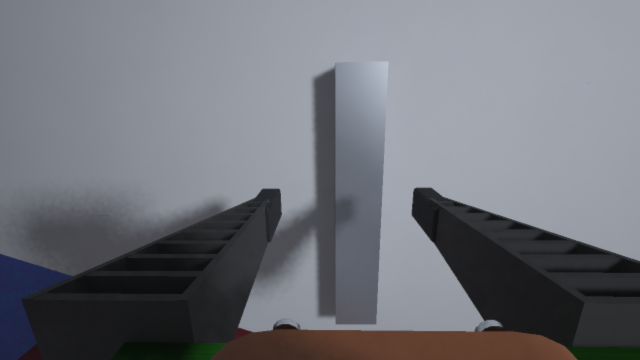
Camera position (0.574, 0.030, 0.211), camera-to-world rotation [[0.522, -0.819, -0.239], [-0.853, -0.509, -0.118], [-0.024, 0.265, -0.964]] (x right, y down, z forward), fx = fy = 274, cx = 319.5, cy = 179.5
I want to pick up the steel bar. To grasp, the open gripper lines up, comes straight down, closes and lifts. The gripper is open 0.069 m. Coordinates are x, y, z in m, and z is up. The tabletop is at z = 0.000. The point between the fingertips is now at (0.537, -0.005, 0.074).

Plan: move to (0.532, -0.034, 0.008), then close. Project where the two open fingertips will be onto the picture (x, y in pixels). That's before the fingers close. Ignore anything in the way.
(324, 196) and (412, 196)

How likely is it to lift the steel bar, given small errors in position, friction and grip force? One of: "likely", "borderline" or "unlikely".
likely
